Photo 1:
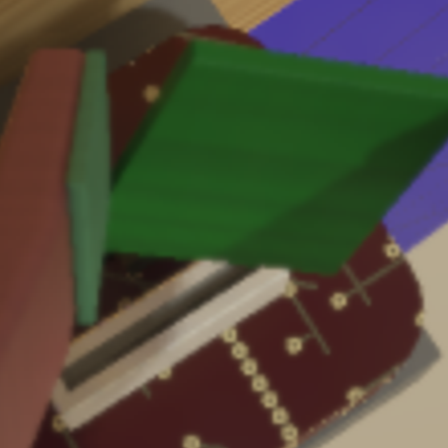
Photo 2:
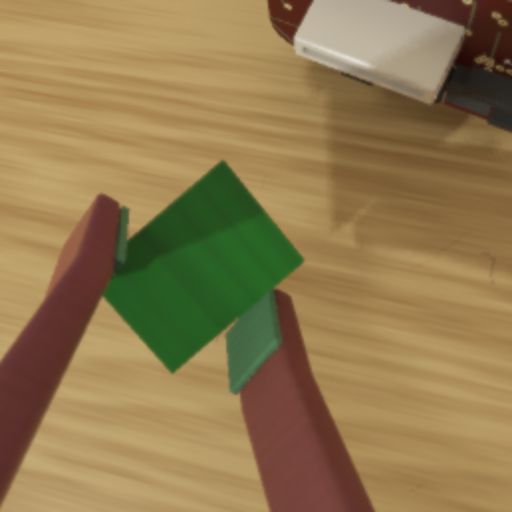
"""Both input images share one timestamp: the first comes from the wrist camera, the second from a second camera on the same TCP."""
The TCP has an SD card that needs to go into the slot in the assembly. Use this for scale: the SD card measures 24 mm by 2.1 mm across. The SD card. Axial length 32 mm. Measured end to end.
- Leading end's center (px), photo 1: (208, 251)
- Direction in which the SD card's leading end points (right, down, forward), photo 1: [-0.35, 0.61, 0.71]
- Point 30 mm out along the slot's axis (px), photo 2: (292, 210)
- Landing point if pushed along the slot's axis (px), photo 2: (341, 60)
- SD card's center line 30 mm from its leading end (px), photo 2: (137, 318)

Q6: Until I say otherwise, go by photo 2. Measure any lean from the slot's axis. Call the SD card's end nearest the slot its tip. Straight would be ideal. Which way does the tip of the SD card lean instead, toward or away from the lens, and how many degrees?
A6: Toward the lens, 9°

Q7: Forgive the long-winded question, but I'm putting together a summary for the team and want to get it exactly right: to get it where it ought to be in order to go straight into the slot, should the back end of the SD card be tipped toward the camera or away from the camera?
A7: Toward
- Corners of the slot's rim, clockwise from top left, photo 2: (302, 46), (424, 92), (423, 98), (303, 52)
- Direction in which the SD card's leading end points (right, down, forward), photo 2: [0.76, -0.65, 0.00]
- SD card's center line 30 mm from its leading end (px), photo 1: (330, 83)

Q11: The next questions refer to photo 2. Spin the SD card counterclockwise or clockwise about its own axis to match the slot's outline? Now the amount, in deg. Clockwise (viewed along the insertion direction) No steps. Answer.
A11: Counterclockwise, 33°
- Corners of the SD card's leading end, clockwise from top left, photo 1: (78, 225), (331, 255), (333, 276), (77, 247)
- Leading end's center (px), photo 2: (264, 210)
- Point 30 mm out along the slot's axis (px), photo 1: (160, 269)
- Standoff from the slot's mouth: 32.5 mm

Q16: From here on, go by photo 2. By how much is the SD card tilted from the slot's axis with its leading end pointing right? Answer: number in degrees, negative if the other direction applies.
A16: 23

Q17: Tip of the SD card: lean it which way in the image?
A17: Left
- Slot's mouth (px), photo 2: (362, 72)
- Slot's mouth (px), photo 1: (163, 317)
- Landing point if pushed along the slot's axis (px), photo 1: (204, 306)
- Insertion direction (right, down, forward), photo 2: [0.46, -0.87, 0.19]
